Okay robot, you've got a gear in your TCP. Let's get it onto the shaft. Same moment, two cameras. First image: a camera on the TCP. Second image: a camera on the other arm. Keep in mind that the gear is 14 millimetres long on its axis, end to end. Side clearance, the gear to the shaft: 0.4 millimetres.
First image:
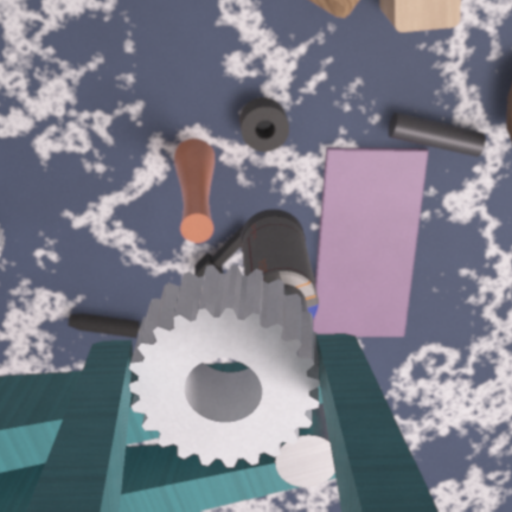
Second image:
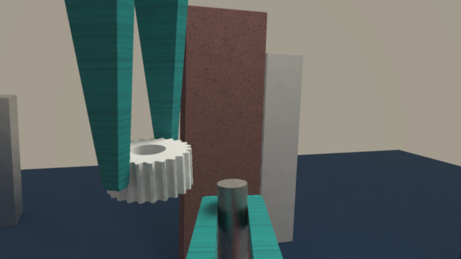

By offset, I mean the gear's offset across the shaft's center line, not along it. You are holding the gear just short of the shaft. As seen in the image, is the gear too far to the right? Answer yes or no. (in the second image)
No
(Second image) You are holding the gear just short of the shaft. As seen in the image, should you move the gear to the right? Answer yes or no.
Yes
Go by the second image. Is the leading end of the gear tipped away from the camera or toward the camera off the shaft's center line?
away
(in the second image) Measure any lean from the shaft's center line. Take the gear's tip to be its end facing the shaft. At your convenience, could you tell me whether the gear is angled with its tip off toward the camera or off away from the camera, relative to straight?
Away
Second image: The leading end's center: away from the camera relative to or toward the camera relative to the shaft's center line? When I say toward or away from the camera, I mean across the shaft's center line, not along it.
toward
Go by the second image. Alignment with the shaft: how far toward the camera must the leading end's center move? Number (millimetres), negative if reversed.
-2
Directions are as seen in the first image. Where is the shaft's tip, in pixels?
(307, 461)
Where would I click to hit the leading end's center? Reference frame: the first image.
(228, 342)
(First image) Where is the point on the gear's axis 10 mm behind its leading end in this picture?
(224, 377)
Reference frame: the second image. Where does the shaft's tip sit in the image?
(232, 183)
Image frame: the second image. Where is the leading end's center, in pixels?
(150, 185)
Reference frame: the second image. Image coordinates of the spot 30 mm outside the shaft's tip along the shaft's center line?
(230, 104)
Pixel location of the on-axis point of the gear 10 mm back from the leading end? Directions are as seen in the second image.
(149, 159)
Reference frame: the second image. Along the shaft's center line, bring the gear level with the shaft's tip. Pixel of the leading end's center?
(151, 189)
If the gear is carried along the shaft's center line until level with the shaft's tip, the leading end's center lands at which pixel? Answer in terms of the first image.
(228, 337)
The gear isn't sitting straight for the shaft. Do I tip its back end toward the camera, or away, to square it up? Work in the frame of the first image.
Toward
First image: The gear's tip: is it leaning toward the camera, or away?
toward
